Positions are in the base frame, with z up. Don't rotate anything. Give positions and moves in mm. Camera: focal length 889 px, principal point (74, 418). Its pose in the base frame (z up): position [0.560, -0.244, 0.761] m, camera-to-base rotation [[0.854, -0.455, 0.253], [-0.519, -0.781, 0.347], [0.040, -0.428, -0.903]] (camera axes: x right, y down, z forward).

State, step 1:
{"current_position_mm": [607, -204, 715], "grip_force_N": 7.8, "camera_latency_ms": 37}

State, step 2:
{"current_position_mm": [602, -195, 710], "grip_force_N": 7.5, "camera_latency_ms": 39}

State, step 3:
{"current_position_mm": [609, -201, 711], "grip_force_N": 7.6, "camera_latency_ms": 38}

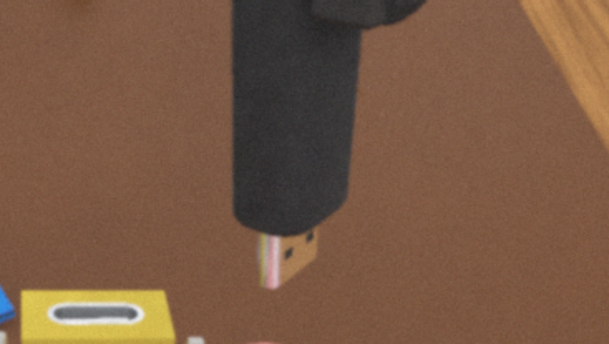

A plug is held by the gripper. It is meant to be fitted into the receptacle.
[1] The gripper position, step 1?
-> [607, -204, 715]

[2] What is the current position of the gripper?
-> [609, -201, 711]
